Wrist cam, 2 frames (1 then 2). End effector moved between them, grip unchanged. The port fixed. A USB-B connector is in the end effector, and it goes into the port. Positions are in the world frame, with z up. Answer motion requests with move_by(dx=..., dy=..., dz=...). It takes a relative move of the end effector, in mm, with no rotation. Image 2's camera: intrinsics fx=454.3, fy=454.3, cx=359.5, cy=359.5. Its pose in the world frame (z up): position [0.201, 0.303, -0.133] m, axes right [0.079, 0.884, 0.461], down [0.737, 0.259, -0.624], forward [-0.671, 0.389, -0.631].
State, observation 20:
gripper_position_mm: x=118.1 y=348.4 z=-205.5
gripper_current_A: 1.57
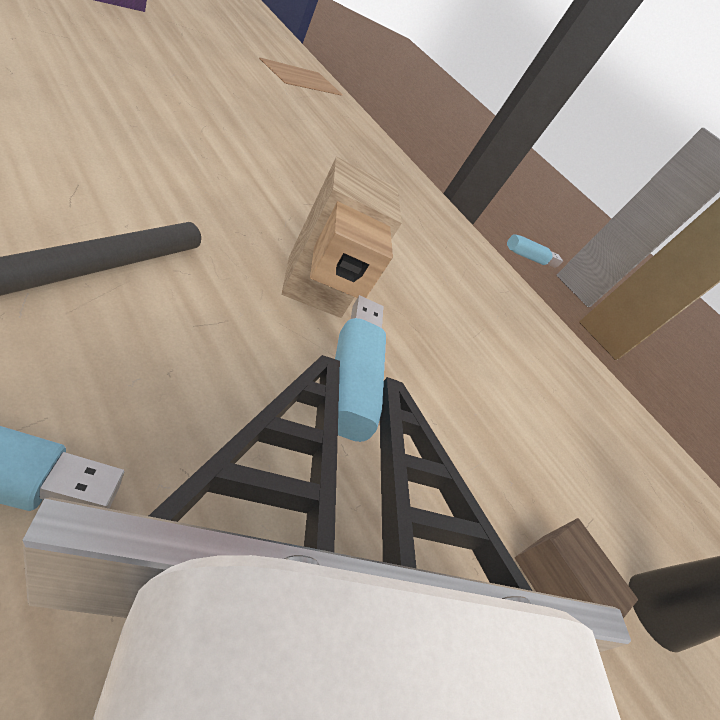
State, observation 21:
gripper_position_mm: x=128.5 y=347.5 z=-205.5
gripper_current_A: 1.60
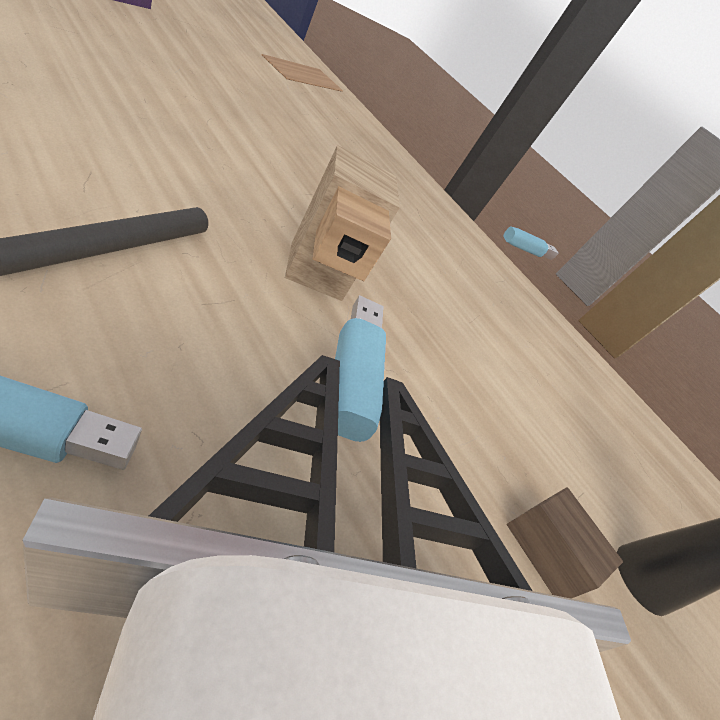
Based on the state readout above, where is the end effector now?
x=128.5 y=347.5 z=-205.5

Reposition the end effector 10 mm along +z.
move_by(dx=0.0, dy=0.0, dz=10.0)

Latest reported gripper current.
1.60 A

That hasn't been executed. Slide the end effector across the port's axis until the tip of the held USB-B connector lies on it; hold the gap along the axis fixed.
move_by(dx=-0.7, dy=-7.6, dz=4.7)

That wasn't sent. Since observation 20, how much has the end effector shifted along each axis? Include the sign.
x=10.4 y=-0.9 z=0.0
